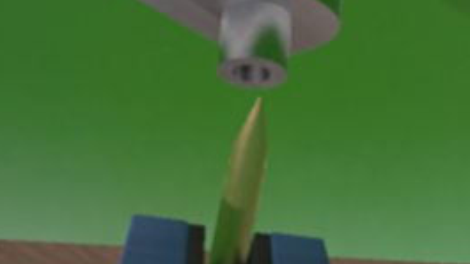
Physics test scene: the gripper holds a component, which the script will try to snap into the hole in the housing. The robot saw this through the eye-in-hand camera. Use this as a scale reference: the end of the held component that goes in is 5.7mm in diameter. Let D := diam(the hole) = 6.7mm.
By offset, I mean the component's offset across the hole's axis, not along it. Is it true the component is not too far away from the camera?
Yes
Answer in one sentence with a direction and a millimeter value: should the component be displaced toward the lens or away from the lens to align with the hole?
It should be displaced 7 mm away from the lens.
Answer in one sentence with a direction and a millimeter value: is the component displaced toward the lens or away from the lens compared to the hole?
It is displaced 7 mm toward the lens.
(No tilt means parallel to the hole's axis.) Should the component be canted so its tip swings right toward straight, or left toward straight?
Left
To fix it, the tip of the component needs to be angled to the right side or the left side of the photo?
It needs to be angled to the left side.
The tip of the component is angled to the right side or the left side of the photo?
It is angled to the right side.
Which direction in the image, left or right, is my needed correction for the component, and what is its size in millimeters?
Left, 2 mm
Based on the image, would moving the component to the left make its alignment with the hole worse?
No
